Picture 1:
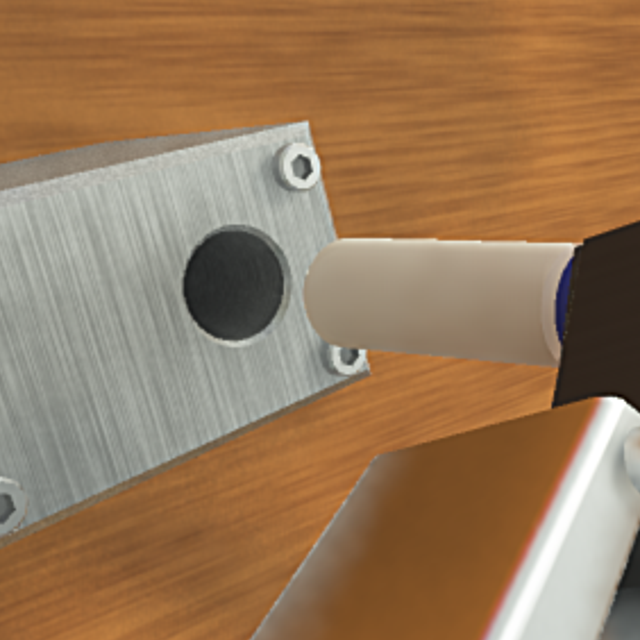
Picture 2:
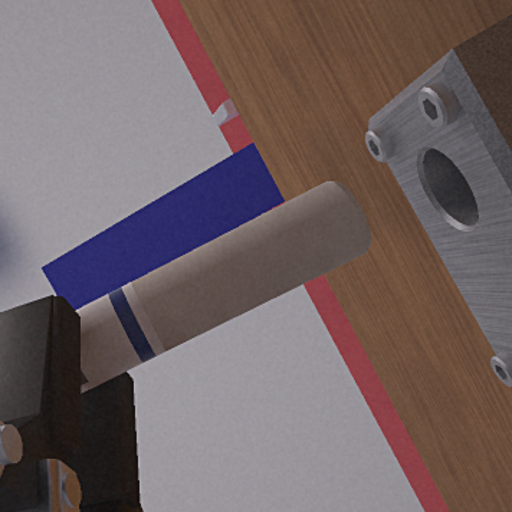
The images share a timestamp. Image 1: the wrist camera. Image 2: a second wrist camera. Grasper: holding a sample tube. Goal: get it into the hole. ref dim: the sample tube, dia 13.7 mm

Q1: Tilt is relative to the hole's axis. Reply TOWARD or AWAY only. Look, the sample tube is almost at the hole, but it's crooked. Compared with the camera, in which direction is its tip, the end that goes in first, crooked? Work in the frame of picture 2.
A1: AWAY
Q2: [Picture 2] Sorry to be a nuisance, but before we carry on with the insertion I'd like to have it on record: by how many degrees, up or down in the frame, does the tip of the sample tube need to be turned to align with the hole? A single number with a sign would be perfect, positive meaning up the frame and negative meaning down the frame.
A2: +2°
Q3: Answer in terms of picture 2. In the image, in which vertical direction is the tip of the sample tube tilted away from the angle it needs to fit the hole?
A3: Down
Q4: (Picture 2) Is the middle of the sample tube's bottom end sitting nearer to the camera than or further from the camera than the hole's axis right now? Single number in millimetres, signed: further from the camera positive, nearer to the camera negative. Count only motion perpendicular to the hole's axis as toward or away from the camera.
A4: -2
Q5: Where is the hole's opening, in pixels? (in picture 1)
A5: (239, 285)
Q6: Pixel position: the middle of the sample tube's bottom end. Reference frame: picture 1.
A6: (343, 292)
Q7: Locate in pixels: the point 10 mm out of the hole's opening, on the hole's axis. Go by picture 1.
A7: (287, 286)
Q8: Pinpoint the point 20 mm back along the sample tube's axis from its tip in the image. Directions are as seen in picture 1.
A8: (462, 299)
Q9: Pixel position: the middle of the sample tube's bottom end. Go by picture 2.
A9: (350, 215)
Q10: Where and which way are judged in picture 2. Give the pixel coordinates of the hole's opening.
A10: (446, 189)
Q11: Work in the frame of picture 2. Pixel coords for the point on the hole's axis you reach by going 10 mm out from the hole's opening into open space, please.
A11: (387, 221)
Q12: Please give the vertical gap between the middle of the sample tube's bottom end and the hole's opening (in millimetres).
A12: 15
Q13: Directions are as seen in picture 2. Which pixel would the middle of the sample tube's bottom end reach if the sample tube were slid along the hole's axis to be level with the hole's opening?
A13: (439, 166)
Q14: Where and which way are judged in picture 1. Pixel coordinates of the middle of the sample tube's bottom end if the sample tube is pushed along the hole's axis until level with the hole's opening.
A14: (268, 290)
